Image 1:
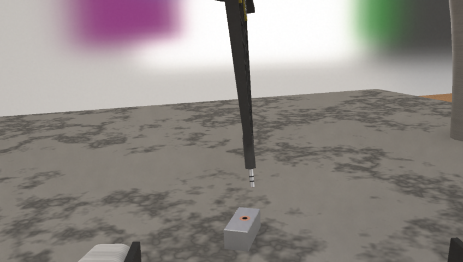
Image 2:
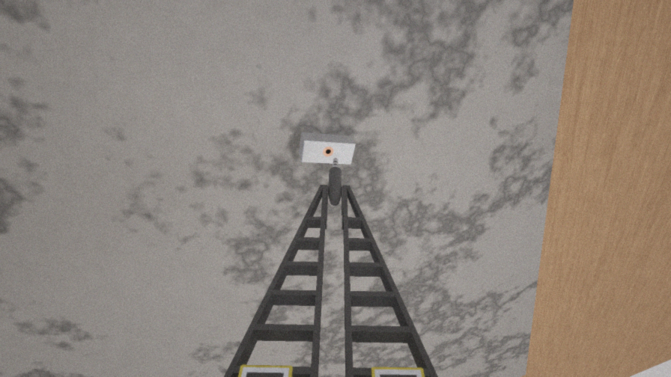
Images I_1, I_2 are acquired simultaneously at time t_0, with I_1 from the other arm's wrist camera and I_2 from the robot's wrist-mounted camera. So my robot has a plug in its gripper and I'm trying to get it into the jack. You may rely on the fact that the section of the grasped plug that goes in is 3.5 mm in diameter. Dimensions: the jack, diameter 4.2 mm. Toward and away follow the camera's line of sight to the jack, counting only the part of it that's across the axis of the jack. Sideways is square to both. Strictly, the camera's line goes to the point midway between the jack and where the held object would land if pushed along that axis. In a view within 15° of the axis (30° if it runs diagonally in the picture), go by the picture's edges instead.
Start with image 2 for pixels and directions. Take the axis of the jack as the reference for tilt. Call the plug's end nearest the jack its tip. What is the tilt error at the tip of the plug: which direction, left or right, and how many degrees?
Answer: Right, 14°
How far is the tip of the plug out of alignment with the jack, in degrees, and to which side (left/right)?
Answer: 14 degrees, right
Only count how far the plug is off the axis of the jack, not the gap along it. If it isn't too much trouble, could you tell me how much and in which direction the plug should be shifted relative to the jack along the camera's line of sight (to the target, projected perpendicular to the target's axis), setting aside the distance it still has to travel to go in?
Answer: 6.1 mm away from the camera
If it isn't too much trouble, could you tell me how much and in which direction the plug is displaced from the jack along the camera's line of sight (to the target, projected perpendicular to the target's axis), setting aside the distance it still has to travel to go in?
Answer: 6.1 mm toward the camera
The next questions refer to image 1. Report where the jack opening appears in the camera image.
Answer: (244, 218)
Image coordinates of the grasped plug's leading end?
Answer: (252, 187)
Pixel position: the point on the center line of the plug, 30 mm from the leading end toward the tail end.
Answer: (248, 146)
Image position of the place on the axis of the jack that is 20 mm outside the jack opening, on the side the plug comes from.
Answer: (243, 193)
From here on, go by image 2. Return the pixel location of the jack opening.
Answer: (328, 151)
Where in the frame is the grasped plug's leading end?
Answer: (335, 159)
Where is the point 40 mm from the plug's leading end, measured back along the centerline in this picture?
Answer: (334, 198)
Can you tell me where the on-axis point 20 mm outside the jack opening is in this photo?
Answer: (334, 164)
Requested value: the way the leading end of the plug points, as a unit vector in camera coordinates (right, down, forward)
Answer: [0.01, -0.63, 0.78]
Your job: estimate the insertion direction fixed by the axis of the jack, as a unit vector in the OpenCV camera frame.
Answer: [-0.23, -0.55, 0.80]
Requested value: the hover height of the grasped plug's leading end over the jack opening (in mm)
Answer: 24.6 mm
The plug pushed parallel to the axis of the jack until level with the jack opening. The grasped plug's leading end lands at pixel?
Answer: (327, 143)
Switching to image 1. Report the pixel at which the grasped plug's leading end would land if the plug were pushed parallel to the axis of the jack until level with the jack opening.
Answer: (253, 218)
